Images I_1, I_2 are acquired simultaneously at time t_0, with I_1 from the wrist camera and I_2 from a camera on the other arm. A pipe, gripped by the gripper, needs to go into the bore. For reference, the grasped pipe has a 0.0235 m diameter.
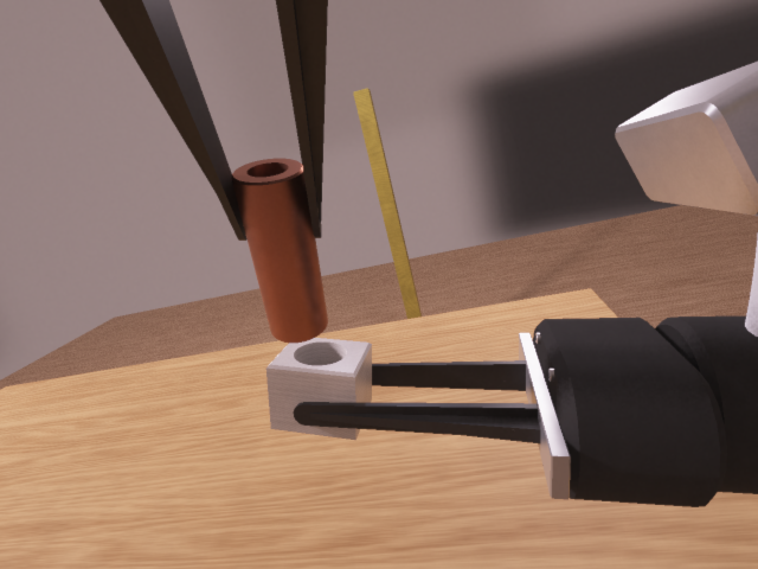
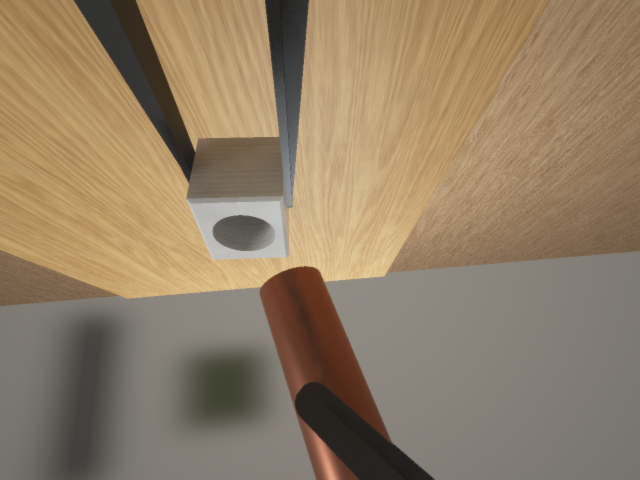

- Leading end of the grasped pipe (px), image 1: (299, 323)
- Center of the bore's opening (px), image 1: (320, 353)
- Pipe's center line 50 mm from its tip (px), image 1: (276, 211)
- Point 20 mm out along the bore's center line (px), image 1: (318, 312)
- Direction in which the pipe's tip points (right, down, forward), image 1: [0.06, 0.82, 0.57]
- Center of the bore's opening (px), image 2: (244, 234)
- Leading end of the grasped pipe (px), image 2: (290, 284)
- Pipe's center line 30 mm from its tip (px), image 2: (319, 363)
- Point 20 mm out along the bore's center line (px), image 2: (240, 279)
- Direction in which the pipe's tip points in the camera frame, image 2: [-0.35, -0.78, 0.52]
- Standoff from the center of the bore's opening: 21.6 mm
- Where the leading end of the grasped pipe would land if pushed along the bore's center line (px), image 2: (290, 236)
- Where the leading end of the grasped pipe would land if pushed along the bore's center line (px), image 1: (301, 371)
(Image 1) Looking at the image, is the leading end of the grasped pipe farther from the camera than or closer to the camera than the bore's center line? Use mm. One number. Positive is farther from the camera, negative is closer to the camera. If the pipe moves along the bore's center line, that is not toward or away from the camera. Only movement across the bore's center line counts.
-15.9
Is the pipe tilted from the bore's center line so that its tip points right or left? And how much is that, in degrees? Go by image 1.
Right, 6 deg
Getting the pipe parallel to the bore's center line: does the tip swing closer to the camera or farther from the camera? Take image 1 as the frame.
Closer
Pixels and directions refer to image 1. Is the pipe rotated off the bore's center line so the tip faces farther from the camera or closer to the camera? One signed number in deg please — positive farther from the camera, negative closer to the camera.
16
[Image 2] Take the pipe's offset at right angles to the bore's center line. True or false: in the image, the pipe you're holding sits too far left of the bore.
False
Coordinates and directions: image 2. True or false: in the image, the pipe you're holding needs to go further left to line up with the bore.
True
